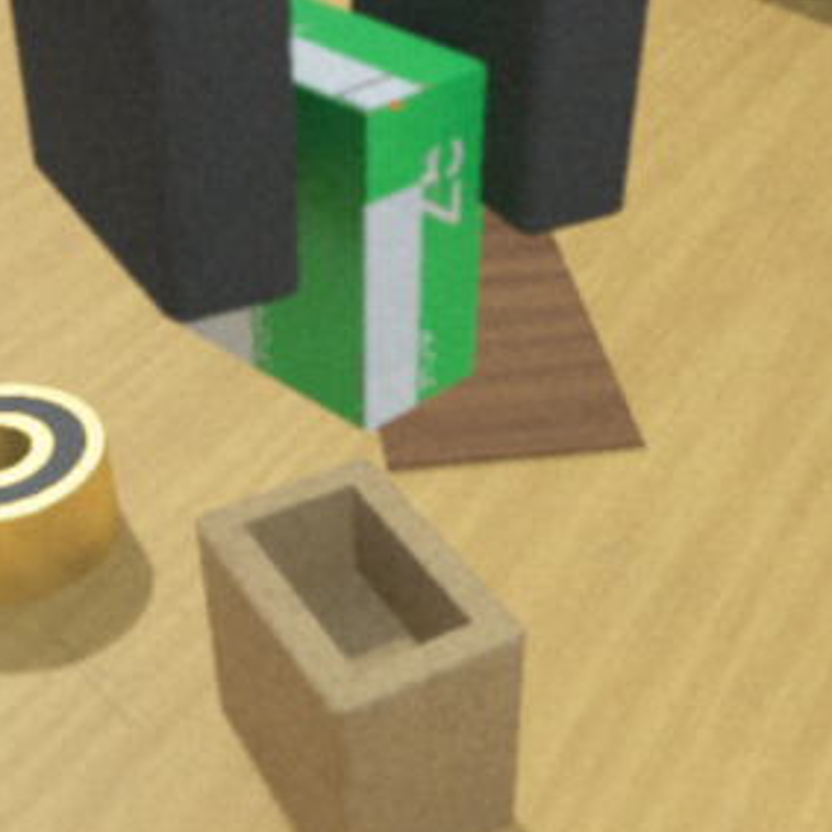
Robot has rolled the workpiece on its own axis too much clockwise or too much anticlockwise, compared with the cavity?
anticlockwise
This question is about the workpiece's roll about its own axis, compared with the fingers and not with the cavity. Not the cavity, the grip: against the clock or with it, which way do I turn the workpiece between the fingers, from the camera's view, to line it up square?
with
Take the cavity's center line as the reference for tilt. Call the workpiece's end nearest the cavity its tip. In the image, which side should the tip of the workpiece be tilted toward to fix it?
Right
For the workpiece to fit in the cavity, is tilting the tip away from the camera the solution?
Yes
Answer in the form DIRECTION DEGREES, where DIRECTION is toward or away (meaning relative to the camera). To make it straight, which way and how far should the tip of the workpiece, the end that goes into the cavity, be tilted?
away 2
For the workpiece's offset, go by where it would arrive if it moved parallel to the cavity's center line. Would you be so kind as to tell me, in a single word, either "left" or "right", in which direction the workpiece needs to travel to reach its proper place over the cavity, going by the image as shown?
right
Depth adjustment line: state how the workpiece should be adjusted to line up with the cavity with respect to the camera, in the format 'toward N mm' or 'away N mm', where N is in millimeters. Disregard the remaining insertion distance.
away 6.1 mm
